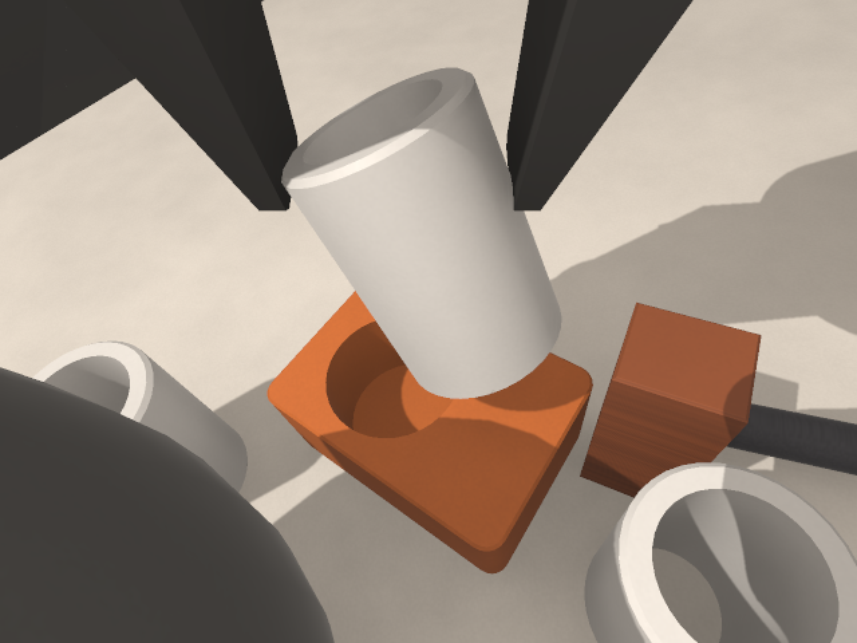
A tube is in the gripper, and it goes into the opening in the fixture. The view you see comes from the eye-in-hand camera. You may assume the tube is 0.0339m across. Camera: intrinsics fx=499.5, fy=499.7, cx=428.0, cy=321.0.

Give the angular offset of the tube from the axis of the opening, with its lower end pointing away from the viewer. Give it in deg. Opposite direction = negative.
-18

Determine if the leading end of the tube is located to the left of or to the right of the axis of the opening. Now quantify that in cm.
Right, 2.2 cm
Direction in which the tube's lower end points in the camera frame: [0.42, 0.70, 0.58]
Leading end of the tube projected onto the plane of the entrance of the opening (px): (485, 374)
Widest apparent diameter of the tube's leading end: 160 px
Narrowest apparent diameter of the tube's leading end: 103 px

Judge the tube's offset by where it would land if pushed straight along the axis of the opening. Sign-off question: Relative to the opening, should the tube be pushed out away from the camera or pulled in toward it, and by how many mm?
Out away from the camera, 7 mm

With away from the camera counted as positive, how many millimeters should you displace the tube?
7 mm

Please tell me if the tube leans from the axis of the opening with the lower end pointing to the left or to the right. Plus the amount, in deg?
Right, 14 degrees
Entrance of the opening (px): (392, 372)
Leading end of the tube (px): (481, 334)
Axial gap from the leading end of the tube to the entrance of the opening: 1.8 cm
